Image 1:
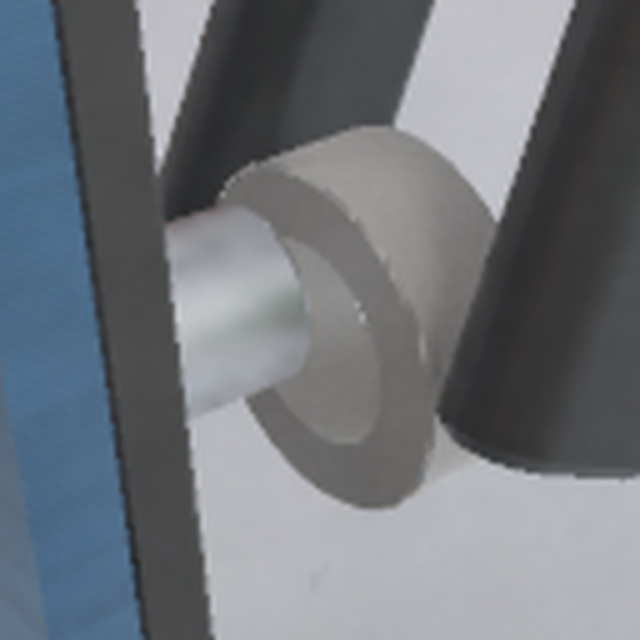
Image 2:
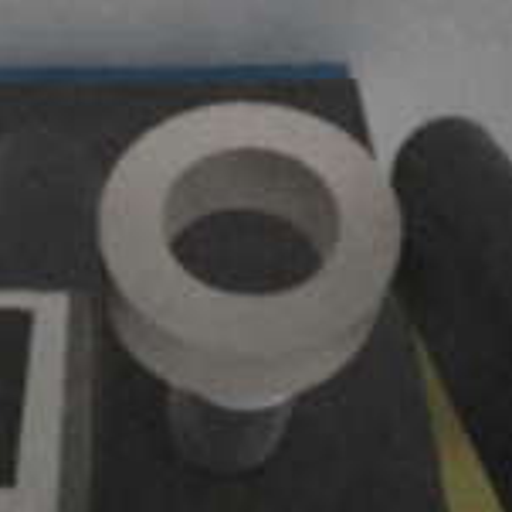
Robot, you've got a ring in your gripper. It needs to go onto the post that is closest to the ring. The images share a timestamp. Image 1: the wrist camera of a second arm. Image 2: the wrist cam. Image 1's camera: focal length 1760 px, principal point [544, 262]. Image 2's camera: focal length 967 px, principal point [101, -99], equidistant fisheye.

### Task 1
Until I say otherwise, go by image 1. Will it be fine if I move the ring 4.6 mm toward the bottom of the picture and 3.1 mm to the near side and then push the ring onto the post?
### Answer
Not yet. That move goes the wrong way. Move the ring 4.6 mm toward the top of the picture and 3.1 mm to the near side. Then guide it straight on.
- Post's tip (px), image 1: [265, 287]
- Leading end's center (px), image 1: [311, 342]
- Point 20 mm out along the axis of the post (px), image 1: [491, 199]
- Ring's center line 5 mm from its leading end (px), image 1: [367, 317]
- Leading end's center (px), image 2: [242, 275]
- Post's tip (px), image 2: [245, 345]
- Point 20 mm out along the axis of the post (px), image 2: [276, 225]
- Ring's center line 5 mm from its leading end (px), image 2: [247, 246]
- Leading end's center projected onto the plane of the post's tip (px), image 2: [238, 293]
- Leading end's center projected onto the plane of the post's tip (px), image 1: [270, 359]
